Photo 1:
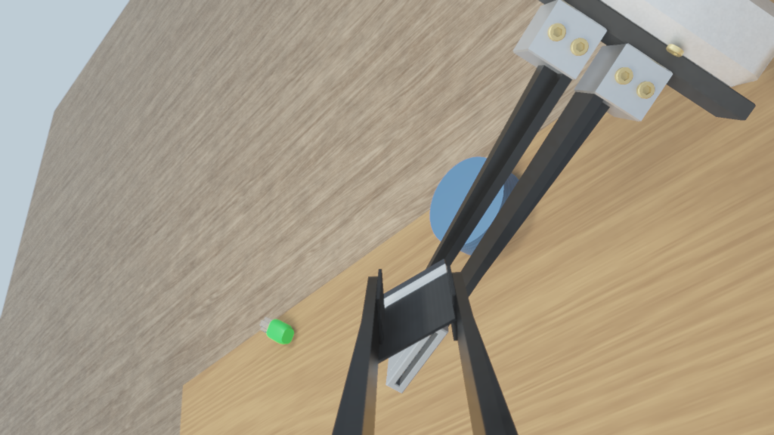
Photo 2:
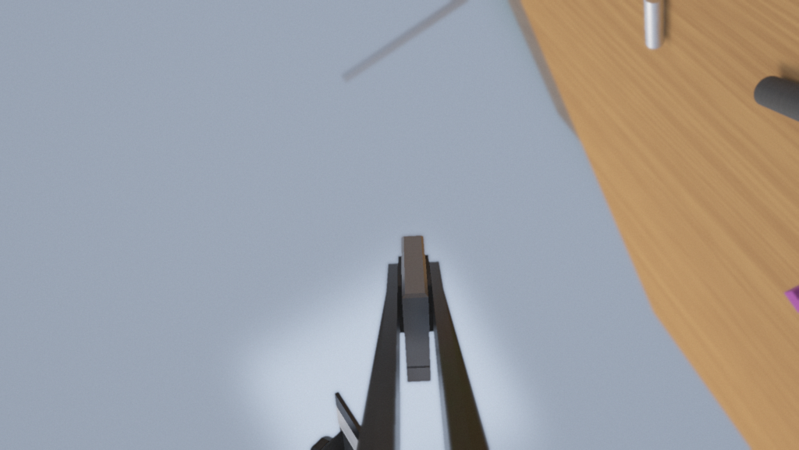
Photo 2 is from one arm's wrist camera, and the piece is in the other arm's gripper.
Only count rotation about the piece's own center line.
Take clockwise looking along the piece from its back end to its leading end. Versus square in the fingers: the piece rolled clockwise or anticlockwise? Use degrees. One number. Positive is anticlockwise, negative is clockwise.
29
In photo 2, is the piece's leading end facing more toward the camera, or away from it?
Toward
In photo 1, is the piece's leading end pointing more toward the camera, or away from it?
Away
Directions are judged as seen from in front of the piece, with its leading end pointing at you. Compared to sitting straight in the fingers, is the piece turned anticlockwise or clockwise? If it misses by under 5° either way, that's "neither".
Clockwise
